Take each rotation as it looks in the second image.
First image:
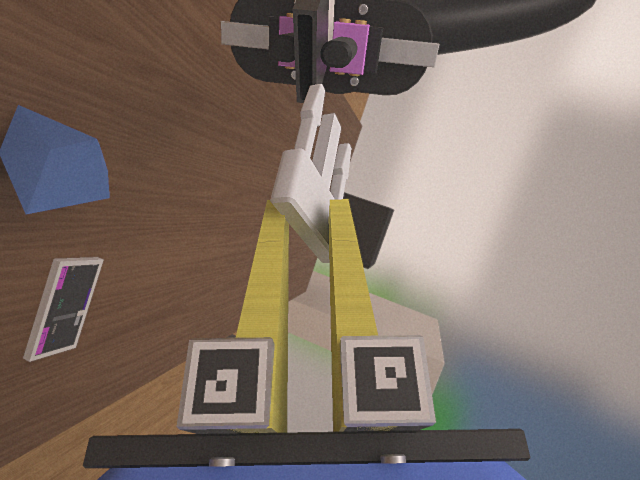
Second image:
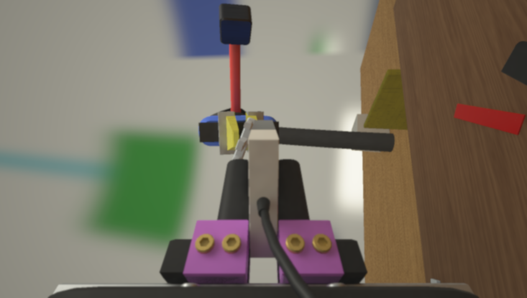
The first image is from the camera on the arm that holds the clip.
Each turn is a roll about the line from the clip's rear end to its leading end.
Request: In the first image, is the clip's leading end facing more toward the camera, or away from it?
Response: Away
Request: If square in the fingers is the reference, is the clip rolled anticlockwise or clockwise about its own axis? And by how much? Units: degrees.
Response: Clockwise, 22°
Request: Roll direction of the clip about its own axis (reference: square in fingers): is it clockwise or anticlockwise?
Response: Clockwise
